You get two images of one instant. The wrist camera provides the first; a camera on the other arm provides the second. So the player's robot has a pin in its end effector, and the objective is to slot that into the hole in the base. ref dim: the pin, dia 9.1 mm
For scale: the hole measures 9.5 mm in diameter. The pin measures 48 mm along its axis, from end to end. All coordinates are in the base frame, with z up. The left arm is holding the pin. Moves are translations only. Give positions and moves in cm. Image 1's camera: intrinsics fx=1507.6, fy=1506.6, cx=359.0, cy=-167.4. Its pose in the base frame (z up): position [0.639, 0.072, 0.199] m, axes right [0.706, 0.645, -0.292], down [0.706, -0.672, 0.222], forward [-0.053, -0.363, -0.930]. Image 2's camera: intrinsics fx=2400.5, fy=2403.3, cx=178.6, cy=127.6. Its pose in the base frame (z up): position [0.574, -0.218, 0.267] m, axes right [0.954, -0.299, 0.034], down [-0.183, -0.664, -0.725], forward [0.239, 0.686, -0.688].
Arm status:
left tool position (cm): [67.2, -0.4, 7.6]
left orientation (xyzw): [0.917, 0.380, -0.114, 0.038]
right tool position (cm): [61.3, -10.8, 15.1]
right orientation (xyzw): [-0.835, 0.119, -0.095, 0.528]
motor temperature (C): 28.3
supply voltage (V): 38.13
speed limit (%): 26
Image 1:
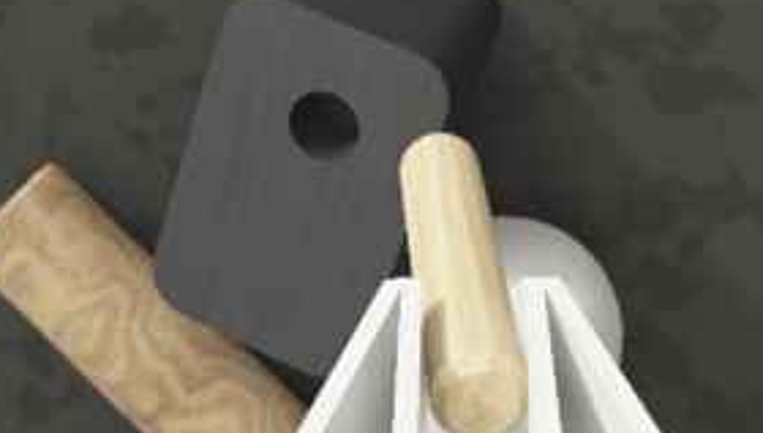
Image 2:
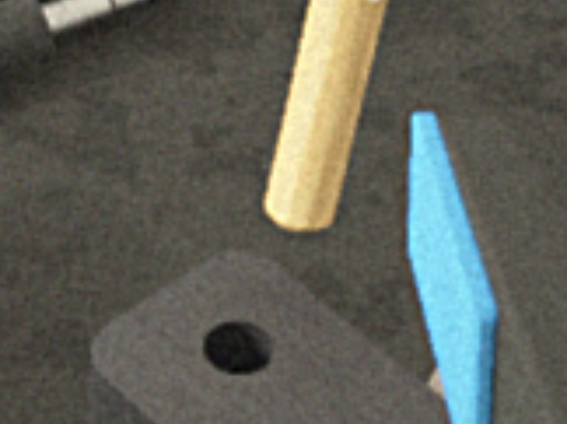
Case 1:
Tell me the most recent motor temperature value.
28.3 C

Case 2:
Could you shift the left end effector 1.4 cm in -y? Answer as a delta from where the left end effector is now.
[0.0, -1.4, 0.0]
